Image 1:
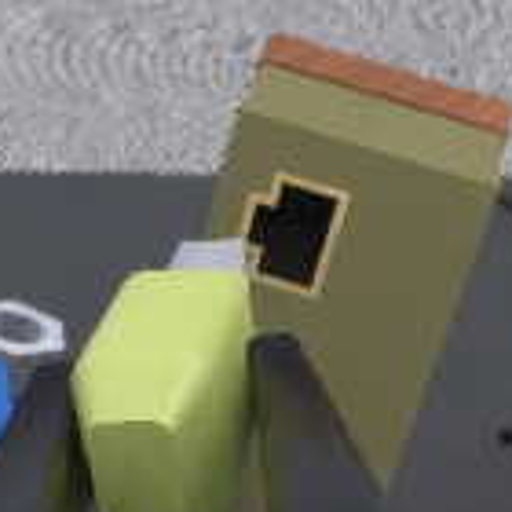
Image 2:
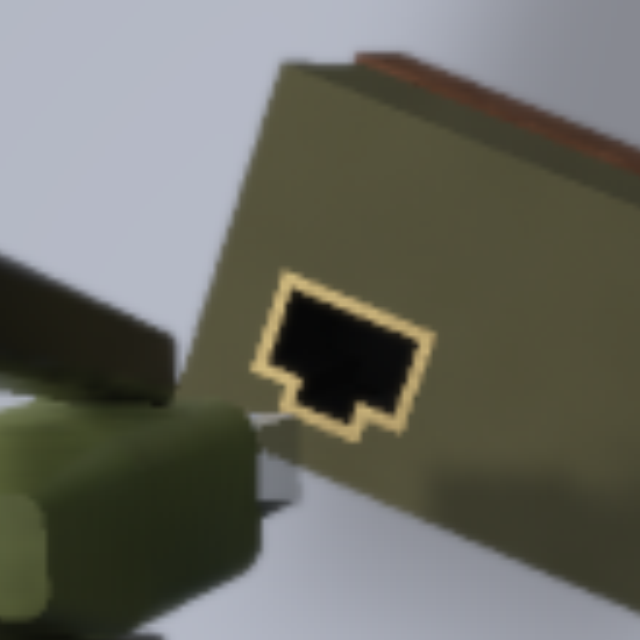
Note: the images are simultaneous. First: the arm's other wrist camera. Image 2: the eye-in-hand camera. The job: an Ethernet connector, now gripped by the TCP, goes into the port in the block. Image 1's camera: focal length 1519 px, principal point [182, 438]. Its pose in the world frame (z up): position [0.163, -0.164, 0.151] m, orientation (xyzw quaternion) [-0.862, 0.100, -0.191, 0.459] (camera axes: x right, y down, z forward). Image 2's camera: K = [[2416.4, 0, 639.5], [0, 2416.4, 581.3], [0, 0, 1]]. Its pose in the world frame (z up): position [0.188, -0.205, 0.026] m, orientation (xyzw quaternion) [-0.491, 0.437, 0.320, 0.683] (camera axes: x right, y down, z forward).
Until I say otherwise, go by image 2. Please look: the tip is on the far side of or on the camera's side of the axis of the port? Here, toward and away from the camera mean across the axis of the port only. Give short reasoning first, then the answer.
Image 2: tip at [228, 454], port at [343, 352]
Image 1: tip at [219, 291], port at [296, 236]
Let g be the gap along the axis, d the offset away from image 2's camera, and s the offset downward in image 2
s ≈ 4.6 mm
In image 2 it looks 10.5 mm out along the axis: 0.36 g + 0.93 d - 0.03 s = 10.5
In image 1 it looks 8.2 mm out along the axis: 0.37 g - 0.68 d + 0.63 s = 8.2
Solving: g = 20.7 mm, d = 3.4 mm
Final answer: far side
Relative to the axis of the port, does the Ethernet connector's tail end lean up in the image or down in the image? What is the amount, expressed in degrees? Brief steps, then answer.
Tip at [228, 454]
30 mm back along its center line: [44, 524]
If it were straight, that would be at [44, 524]
The difference has a component of 0.0 px down in the image
At about 15.82 px/mm, that's 0.0 / 15.82 = 0.0 mm
Its tail end leans asin(0.0 / 30) = 0° that way
Final answer: 0 deg
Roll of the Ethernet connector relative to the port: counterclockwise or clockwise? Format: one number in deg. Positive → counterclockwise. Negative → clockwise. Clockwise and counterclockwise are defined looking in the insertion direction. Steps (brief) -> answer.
Across its tip, its midline runs from [226, 396] to [231, 511]
Matched to the port, that would run from [246, 400] to [211, 507]
So it's rolled about 21° counterclockwise
Final answer: +21
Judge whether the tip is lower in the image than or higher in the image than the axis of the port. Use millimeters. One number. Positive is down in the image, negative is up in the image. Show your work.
Tip at [228, 454], port at [343, 352]
Gap along the axis ≈ 20.5 mm
Pushed straight in, it lands at [324, 417]
Its miss has a component of 55.5 px down in the image
Scale that way ≈ 12.11 px/mm
Offset = 55.5 / 12.11 = 4.6 mm
Final answer: +4.6
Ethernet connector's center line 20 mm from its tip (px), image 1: [182, 372]
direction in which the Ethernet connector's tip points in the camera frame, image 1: [0.19, -0.47, 0.86]
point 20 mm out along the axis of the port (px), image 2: [250, 381]
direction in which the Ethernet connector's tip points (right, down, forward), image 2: [0.23, -0.20, 0.95]
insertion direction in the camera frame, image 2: [0.23, -0.20, 0.95]
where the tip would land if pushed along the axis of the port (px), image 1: [249, 224]
